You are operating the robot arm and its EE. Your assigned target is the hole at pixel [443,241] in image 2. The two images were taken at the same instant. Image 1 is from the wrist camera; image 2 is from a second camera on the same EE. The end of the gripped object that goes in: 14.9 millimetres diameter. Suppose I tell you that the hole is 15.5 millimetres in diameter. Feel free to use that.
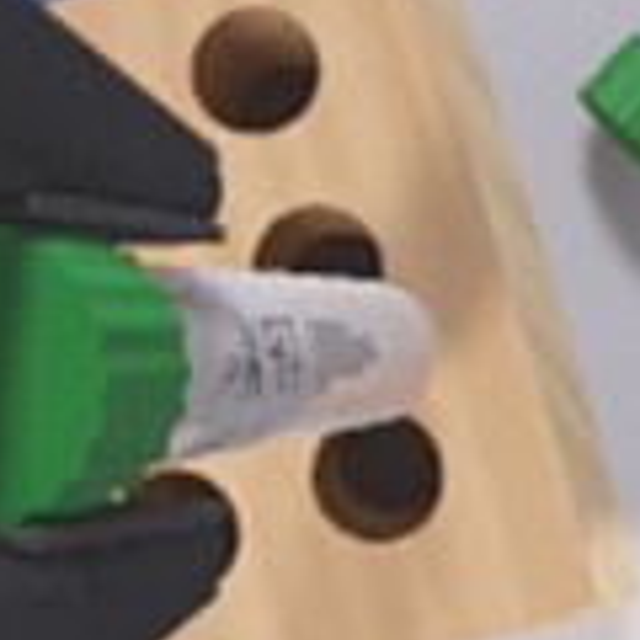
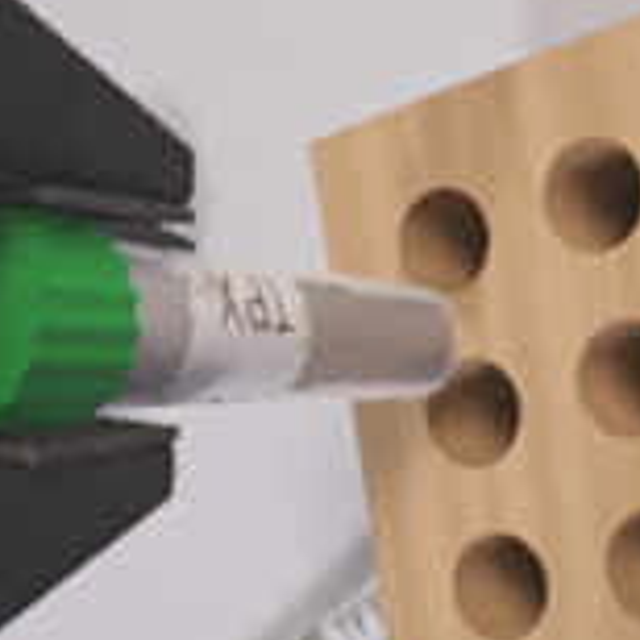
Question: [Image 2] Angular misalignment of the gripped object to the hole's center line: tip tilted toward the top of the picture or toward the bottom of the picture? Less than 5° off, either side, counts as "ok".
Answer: ok

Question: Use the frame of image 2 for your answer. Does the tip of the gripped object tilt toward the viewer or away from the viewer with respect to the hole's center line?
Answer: Away
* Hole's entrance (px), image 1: (377, 476)
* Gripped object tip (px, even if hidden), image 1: (372, 351)
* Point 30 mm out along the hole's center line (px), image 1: (361, 495)
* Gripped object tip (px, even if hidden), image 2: (414, 341)
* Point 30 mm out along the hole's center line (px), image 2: (311, 225)
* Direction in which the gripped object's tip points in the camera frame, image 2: [0.58, 0.03, 0.81]
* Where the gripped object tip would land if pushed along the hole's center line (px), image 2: (438, 342)
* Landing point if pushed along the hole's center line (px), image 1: (375, 352)
